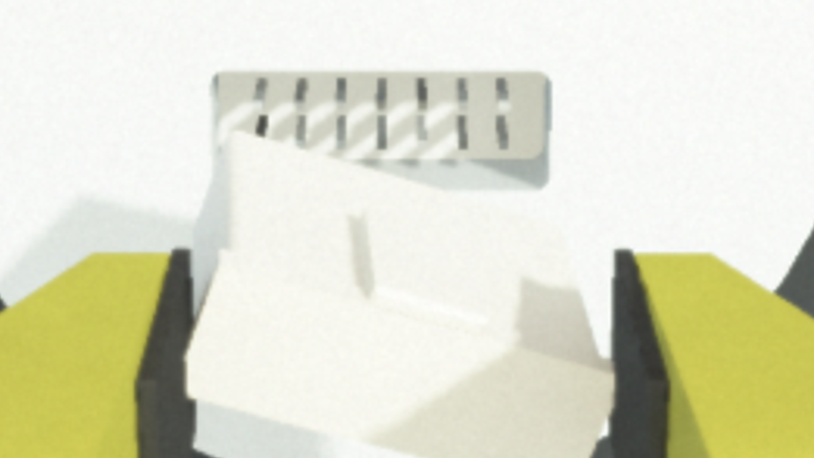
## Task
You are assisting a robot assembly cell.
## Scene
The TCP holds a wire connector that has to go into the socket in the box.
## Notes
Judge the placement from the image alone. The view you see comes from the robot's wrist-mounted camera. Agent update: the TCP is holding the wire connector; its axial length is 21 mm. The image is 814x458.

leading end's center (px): [379, 230]
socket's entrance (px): [380, 131]
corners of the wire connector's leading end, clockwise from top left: [228, 126], [566, 225], [521, 329], [190, 236]
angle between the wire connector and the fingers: 9 degrees
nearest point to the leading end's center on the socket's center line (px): [379, 187]
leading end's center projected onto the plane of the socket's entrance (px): [380, 172]
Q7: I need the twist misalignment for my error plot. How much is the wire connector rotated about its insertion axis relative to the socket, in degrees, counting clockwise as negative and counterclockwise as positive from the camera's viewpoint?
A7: -19°
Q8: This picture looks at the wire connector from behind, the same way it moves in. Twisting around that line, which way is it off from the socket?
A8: Clockwise.
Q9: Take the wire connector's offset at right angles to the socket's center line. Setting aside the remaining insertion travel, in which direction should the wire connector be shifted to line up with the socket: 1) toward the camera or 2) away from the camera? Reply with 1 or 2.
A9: 1
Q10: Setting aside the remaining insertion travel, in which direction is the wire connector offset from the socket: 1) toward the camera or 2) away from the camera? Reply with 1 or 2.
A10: 2
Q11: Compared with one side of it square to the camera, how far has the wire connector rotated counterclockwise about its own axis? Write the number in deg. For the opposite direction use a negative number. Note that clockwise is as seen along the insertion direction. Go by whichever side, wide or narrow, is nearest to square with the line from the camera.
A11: -27
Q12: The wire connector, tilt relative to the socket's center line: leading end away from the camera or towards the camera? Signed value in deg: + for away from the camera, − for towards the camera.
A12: -8
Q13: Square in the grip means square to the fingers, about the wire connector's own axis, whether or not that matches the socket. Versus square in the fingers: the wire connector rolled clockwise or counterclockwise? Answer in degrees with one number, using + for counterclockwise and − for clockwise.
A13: -20
